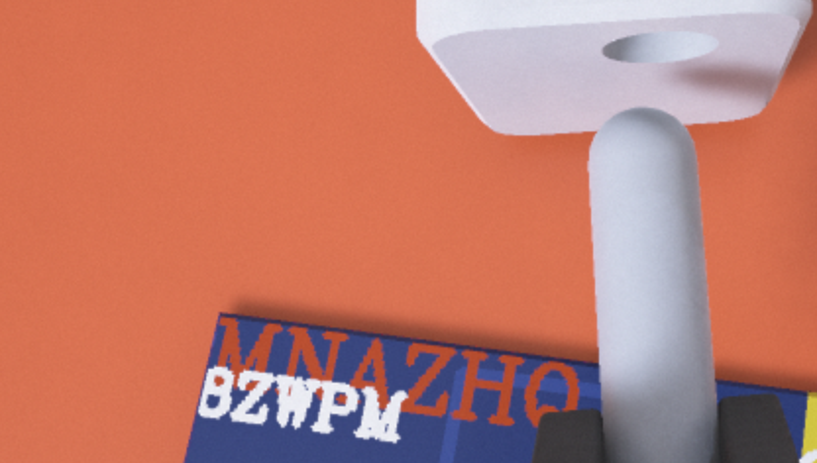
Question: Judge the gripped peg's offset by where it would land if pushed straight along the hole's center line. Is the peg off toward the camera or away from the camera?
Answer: away from the camera

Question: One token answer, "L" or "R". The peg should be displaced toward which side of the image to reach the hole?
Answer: R

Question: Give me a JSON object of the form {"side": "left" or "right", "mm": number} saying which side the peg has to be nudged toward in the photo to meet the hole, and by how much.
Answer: {"side": "right", "mm": 3}
